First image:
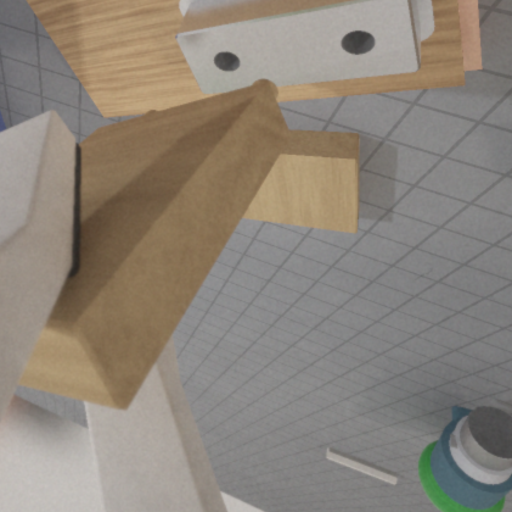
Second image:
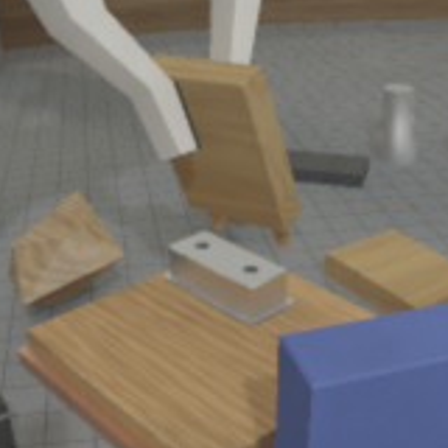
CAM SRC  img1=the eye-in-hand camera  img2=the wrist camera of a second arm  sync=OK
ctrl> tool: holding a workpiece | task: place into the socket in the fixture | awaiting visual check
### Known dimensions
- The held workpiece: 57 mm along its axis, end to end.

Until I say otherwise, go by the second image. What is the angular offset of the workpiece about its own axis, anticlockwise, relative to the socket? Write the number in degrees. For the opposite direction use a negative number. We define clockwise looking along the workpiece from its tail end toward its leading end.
11
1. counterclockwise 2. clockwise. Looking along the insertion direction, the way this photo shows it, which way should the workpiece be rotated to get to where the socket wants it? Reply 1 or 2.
2
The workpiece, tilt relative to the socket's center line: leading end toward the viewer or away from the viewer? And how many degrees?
16 deg away
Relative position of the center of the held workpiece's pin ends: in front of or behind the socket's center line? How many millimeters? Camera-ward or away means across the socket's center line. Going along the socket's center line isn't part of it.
9.3 mm in front
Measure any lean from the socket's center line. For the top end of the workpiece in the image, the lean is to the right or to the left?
left
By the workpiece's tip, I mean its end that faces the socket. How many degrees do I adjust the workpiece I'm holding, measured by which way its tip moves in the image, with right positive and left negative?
-13°
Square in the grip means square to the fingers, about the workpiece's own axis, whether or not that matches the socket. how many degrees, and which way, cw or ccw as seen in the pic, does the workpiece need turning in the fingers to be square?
12° cw
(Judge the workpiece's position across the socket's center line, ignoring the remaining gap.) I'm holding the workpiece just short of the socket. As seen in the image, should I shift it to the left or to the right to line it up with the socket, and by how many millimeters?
To the left, 7.8 mm
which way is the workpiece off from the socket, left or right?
right
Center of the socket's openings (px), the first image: (287, 52)
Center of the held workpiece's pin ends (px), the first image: (206, 105)
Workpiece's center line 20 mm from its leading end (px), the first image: (153, 162)
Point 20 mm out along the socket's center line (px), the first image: (268, 136)
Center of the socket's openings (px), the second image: (225, 257)
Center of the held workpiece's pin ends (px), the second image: (251, 234)
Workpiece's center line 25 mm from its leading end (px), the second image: (229, 167)
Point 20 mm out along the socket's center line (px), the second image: (223, 196)
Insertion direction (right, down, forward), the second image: [0.12, 0.84, 0.52]
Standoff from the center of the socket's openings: 12.0 mm
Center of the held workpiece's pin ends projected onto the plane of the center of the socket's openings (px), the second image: (252, 271)
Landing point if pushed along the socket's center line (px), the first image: (221, 60)
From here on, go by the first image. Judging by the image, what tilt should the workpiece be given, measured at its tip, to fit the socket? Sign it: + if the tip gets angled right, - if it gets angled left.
-12°
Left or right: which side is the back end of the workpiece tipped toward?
Left
